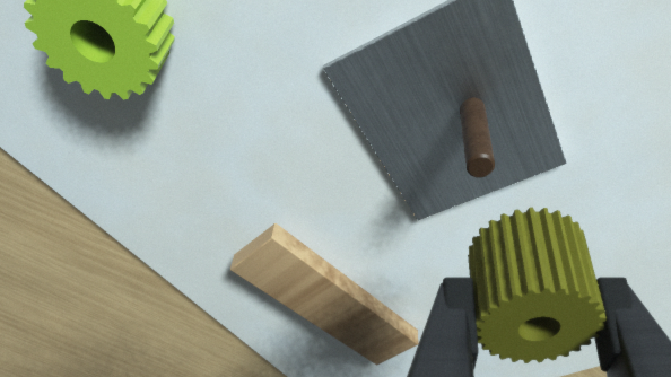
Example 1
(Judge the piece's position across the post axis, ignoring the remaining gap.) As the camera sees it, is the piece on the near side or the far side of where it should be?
the far side
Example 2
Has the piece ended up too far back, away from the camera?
Yes
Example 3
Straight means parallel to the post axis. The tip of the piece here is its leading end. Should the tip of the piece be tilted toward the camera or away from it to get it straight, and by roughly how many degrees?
Away from the camera, 3.3°
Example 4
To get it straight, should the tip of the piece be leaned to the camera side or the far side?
Lean it 3.3° to the far side.
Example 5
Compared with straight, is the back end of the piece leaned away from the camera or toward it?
Away from the camera
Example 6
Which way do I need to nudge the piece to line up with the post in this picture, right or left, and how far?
Left, 8 mm
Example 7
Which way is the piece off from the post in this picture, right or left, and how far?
Right, 8 mm
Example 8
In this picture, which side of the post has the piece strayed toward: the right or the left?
It has strayed toward the right.
